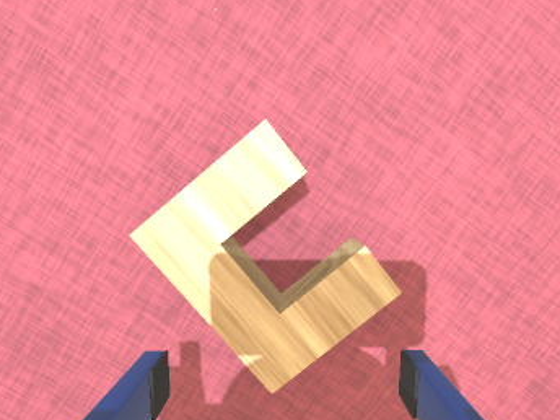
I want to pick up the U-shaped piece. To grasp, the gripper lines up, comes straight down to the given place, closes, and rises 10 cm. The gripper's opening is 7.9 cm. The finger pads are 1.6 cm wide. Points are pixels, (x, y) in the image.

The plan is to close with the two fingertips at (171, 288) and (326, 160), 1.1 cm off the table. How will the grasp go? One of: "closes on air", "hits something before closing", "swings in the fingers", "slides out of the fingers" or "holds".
holds
